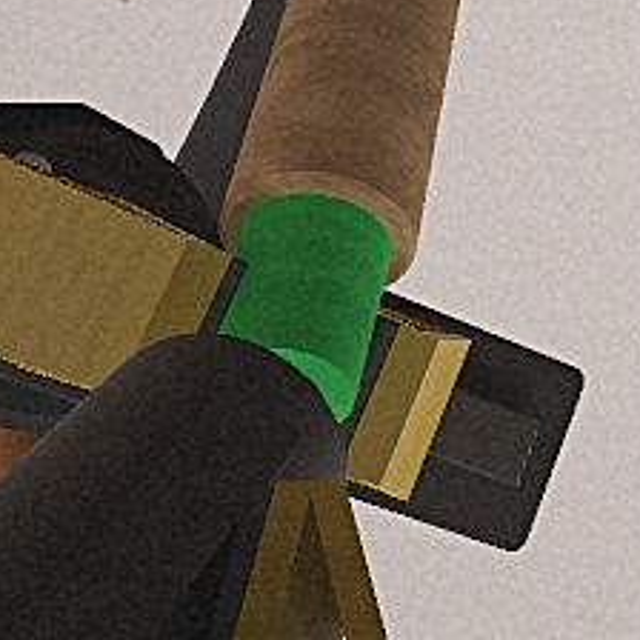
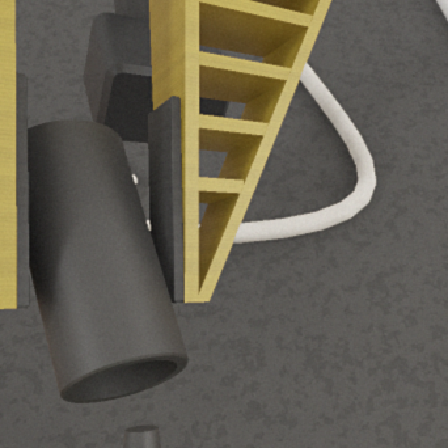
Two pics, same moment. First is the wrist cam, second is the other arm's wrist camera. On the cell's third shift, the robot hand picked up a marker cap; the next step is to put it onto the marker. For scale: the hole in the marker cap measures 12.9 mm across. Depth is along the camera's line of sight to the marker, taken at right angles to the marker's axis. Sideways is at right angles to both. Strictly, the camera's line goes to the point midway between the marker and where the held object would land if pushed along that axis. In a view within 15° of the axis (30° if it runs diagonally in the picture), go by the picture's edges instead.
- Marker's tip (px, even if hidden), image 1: (251,510)
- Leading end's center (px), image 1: (220,454)
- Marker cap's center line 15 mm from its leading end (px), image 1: (92,608)
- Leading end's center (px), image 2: (127,380)
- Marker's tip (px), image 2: (141,428)
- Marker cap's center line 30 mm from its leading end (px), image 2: (75,189)
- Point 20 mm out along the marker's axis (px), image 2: (140,258)
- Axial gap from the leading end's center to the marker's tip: 3.8 mm
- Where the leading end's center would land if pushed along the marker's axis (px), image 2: (128,408)
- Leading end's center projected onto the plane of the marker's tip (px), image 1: (235,399)
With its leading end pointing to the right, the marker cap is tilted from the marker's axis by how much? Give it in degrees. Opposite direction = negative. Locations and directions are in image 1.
16
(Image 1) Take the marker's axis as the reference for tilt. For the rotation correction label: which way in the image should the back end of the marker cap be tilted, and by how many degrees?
Right, 16°
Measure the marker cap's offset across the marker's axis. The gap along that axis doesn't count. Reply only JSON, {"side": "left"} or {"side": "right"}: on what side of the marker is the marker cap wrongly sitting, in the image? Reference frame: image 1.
{"side": "left"}
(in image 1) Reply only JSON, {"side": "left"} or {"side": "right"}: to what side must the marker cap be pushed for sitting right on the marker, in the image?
{"side": "right"}
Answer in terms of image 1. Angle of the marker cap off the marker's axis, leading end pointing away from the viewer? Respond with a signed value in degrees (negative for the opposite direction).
24
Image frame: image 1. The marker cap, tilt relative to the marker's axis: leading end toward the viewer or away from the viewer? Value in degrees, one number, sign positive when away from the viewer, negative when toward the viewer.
24
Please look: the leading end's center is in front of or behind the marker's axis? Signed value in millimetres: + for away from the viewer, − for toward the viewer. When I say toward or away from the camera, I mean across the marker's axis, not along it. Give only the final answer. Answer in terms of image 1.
-12.5
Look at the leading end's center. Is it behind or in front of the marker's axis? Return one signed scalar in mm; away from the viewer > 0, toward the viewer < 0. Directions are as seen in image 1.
-12.5
